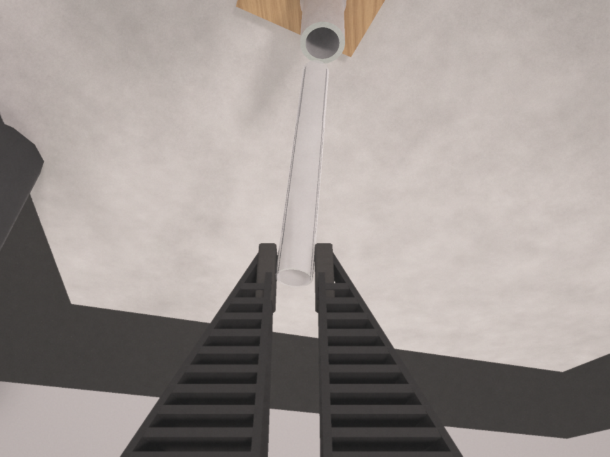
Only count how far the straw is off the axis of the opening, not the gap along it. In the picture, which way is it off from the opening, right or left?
left

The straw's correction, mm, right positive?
2.7 mm

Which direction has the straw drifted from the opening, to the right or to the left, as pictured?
It has drifted to the left.

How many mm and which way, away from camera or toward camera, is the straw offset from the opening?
3.8 mm toward the camera.

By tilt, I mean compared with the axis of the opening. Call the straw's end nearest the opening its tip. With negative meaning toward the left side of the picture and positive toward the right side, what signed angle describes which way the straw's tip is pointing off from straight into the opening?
+3°

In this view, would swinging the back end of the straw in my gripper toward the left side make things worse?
Yes
